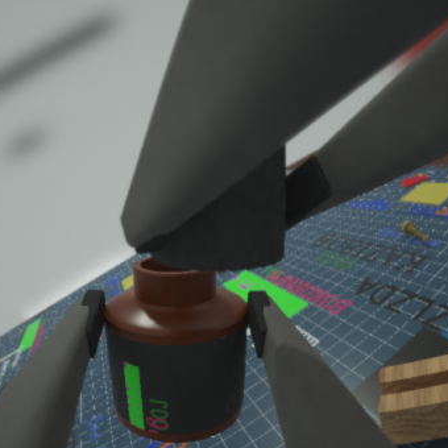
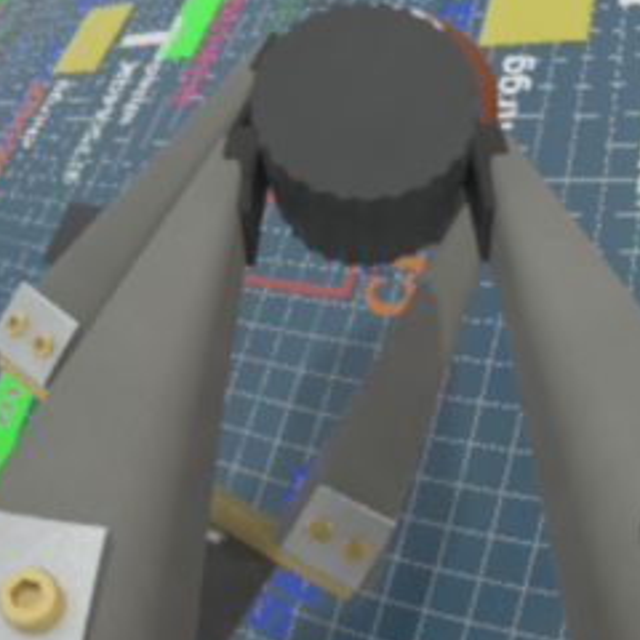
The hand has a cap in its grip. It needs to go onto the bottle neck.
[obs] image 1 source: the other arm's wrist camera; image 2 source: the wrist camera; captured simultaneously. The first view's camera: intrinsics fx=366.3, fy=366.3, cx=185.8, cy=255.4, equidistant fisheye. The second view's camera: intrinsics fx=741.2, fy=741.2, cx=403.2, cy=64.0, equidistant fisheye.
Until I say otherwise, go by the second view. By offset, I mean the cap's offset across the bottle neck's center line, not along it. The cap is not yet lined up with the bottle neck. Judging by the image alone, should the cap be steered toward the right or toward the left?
Toward the right

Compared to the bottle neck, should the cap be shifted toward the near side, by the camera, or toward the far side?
Toward the far side, 33.3 mm.

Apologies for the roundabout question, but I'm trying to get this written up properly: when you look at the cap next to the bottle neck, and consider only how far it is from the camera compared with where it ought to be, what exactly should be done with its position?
Move it farther from the camera

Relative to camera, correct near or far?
Far
